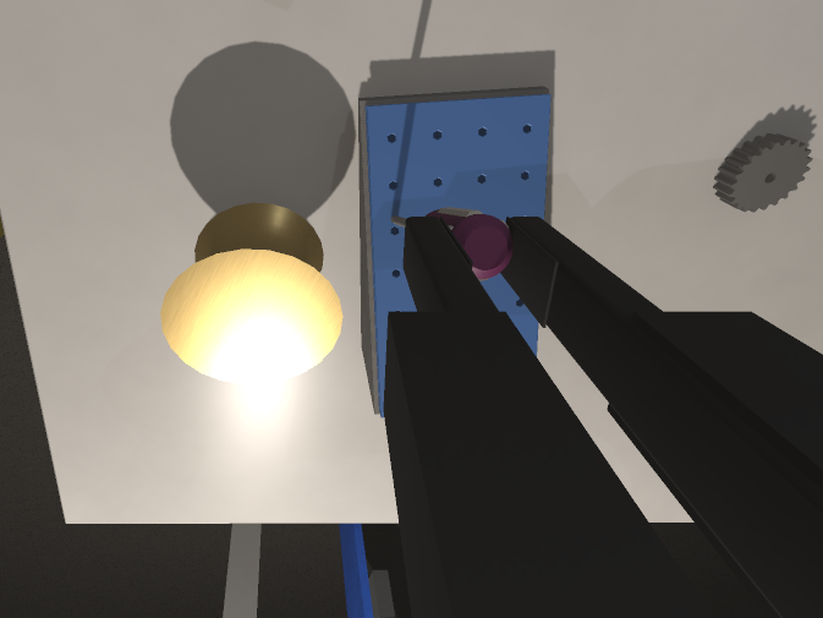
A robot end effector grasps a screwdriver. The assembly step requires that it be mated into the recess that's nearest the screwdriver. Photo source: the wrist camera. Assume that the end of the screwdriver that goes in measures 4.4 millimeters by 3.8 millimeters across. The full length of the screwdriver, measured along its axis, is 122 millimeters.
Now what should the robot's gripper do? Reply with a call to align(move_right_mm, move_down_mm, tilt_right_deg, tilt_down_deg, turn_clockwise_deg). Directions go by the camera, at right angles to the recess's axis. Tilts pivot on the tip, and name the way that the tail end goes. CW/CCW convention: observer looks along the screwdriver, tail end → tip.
align(0.6, 6.3, 1, 10, -3)
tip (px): (394, 219)
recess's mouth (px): (394, 230)
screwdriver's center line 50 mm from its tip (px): (417, 226)
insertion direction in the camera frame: [-0.08, -0.24, 0.97]
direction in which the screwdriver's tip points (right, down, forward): [-0.06, -0.07, 1.00]
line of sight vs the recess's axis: 19 deg
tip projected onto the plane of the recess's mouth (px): (394, 219)
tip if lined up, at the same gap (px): (395, 230)
